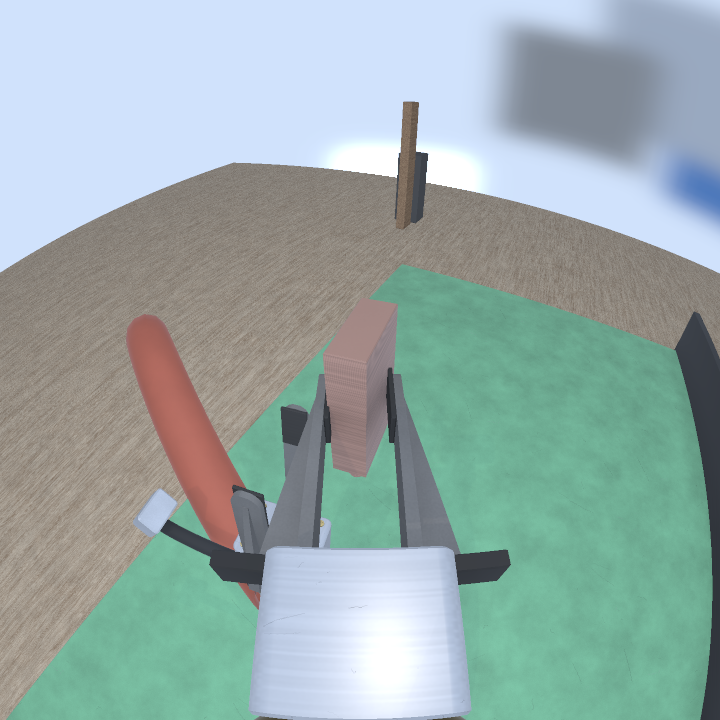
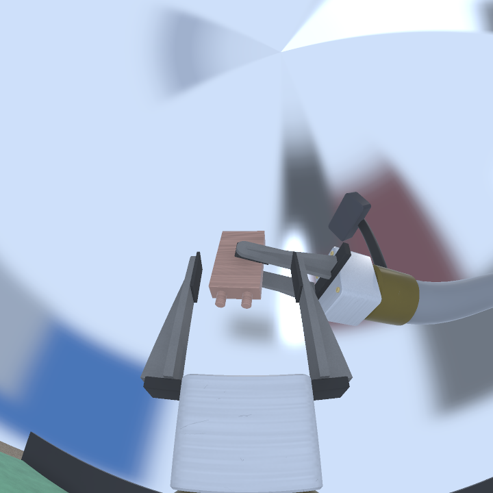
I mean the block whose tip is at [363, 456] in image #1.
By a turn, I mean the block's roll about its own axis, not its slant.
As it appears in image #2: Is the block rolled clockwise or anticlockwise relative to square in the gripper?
anticlockwise

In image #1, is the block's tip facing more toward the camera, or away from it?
away
